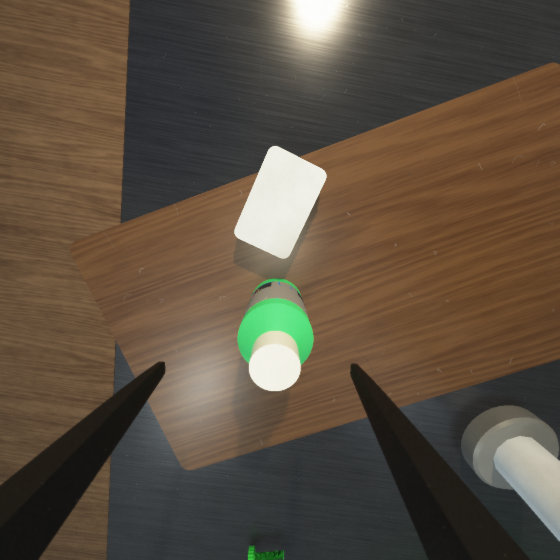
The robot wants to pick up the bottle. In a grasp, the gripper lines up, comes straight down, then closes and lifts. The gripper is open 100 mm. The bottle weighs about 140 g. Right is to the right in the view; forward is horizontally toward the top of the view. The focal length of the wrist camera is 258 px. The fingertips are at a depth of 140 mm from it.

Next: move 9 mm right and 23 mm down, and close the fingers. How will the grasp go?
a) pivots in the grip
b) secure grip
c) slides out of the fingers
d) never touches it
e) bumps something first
b
